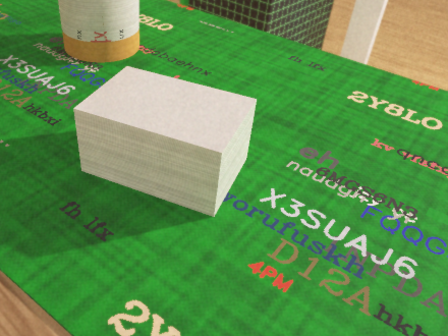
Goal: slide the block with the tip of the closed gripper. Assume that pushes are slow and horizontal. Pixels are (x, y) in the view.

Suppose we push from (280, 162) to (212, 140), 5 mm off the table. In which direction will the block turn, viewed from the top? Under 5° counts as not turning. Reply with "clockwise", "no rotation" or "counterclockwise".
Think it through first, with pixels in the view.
In the view, it goes mostly left.
The center of mass is at (167, 135). Projected to the push's height, it's at (166, 156).
The push's line passes above the center of mass.
Pushing left, above the center of mass, turns it counterclockwise.
Answer: counterclockwise
